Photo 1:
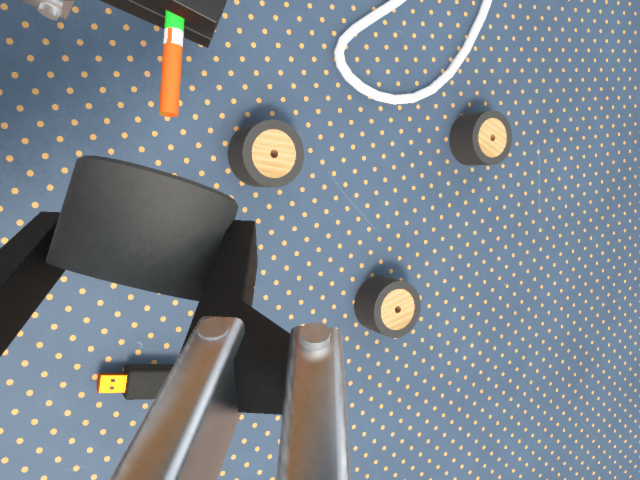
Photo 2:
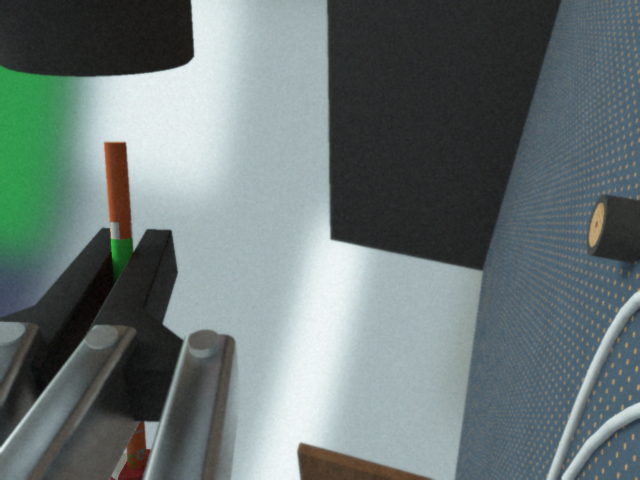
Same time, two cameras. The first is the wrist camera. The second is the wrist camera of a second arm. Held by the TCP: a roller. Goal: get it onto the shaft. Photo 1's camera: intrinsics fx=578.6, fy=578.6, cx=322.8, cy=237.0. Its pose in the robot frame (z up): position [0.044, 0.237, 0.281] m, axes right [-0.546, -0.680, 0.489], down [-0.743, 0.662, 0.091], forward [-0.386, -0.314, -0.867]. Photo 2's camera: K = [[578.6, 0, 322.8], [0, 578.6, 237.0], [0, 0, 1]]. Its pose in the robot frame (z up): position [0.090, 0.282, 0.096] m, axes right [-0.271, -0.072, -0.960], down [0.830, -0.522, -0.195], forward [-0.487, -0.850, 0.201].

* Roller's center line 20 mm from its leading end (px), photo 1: (134, 276)

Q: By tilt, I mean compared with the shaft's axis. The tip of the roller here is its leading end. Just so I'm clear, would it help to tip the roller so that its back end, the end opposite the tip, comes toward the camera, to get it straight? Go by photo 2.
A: No

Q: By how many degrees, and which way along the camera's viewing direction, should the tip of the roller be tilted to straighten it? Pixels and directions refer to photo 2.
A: 12° toward the camera
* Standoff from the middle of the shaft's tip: 0.0144 m

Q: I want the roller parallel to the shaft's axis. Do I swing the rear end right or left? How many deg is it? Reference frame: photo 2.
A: Right, 3°

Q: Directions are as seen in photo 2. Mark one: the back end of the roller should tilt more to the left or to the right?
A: right
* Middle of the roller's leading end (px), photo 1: (161, 181)
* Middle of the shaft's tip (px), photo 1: (168, 114)
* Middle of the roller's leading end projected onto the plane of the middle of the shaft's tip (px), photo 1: (166, 112)
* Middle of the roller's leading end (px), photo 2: (99, 59)
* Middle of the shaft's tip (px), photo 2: (115, 142)
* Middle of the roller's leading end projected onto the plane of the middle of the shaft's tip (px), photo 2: (105, 142)
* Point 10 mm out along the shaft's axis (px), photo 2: (111, 85)
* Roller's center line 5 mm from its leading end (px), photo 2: (95, 29)
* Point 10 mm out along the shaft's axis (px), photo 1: (165, 161)

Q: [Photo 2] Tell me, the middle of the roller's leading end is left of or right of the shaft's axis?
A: Left

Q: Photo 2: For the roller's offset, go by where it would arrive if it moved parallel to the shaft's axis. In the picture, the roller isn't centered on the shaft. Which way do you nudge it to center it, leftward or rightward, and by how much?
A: Rightward, 1.6 mm

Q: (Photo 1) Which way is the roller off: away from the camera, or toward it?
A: toward

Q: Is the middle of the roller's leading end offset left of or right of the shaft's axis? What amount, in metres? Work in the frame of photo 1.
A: Left, 0.0005 m
